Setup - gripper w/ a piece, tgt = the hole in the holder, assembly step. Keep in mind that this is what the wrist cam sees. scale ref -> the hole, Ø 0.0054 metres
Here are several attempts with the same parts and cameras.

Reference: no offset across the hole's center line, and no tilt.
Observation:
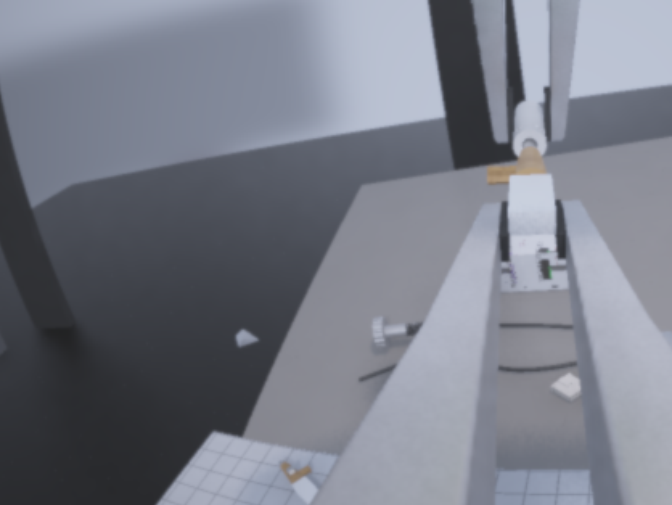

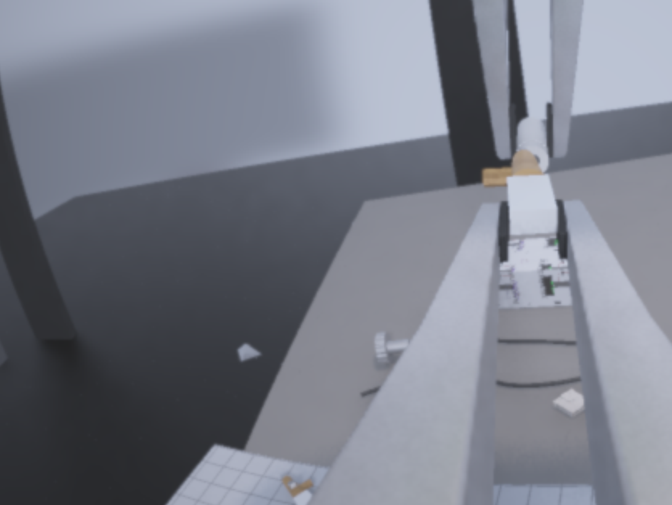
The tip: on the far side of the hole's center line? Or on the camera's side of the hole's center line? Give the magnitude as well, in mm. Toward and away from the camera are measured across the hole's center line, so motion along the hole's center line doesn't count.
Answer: 4.4 mm to the camera's side
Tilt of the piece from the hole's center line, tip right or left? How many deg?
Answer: 3° left
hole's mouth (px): [532, 161]
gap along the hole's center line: 5.6 mm

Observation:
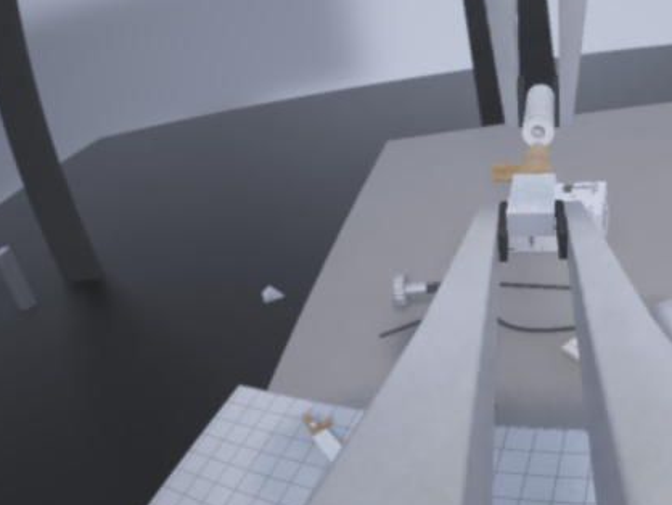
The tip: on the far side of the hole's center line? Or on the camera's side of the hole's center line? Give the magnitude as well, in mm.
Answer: 2.3 mm to the camera's side
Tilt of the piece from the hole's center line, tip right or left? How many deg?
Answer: 1° right
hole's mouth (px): [538, 132]
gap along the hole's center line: 17.9 mm

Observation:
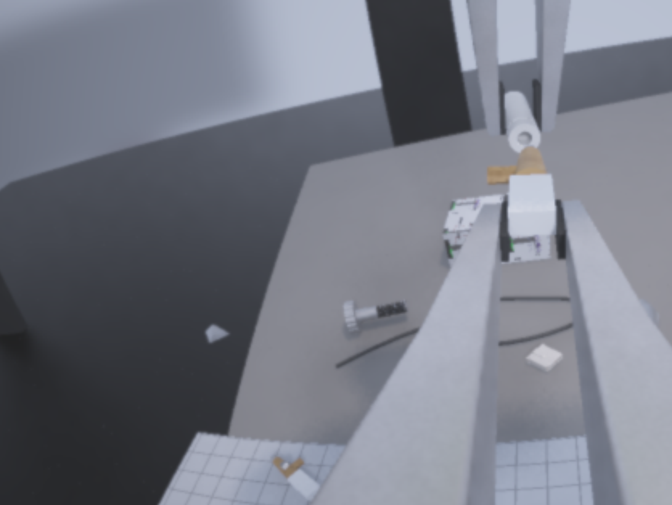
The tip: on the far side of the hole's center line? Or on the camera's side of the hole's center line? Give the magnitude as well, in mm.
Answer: 1.3 mm to the camera's side
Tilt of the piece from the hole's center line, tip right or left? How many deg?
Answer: 6° right
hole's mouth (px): [524, 138]
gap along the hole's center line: 14.2 mm

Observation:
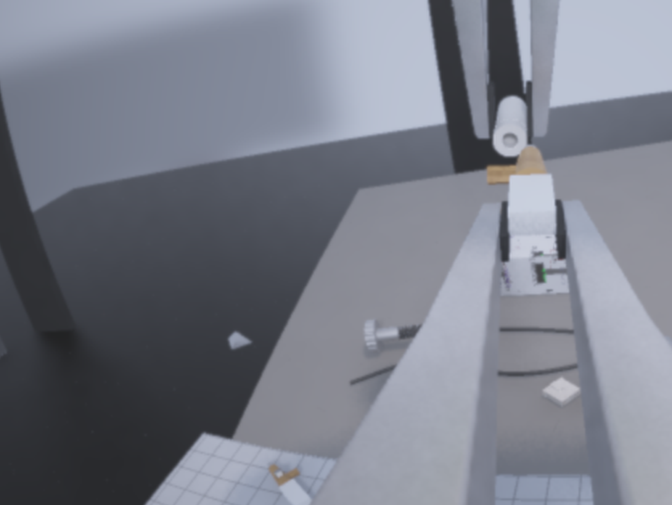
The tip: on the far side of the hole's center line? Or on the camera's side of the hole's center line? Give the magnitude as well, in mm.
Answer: 2.7 mm to the far side
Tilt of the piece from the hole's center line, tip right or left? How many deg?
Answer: 0°
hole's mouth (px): [509, 140]
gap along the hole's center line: 2.5 mm

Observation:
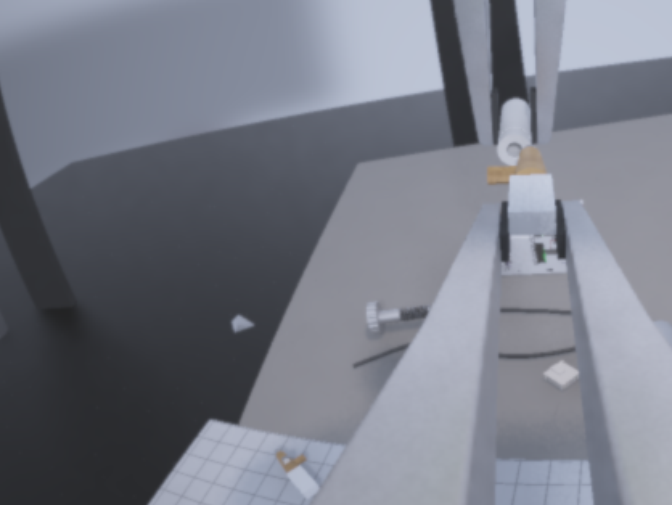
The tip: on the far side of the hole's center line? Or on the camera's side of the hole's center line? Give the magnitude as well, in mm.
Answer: 0.2 mm to the far side
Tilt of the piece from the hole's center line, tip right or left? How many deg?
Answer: 0°
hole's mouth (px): [514, 150]
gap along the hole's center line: 0.3 mm

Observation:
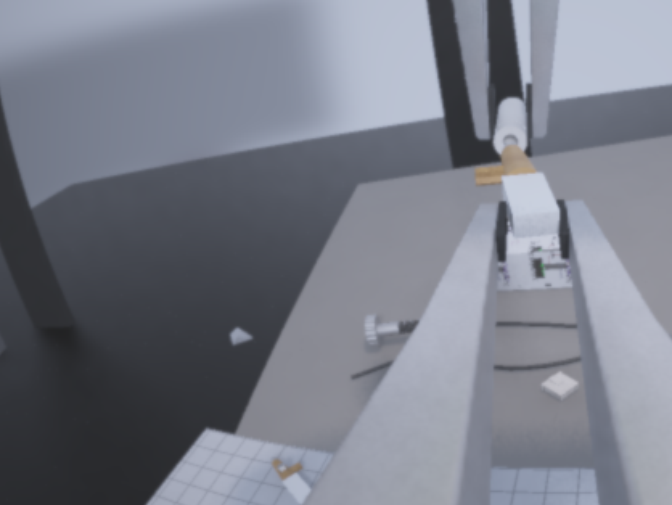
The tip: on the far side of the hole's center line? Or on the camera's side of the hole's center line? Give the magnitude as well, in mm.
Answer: 0.1 mm to the camera's side
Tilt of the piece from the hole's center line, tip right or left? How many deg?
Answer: 9° left
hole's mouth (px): [510, 141]
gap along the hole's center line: 7.3 mm

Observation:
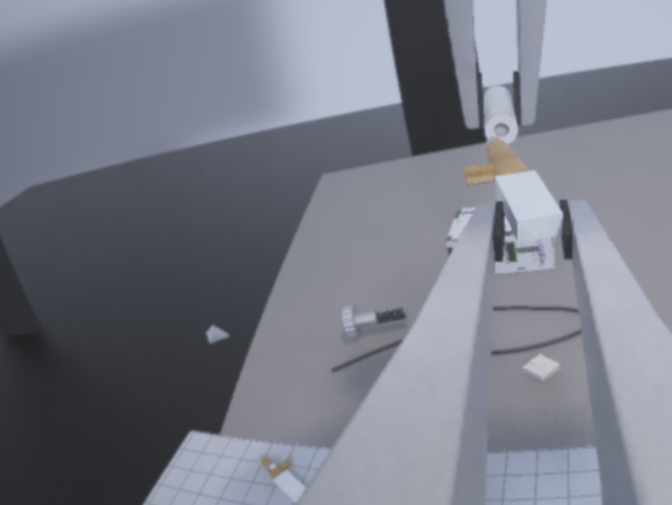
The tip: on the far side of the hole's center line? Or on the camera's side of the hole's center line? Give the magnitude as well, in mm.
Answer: 0.5 mm to the camera's side
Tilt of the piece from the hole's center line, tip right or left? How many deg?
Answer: 11° left
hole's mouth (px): [501, 130]
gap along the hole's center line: 12.1 mm
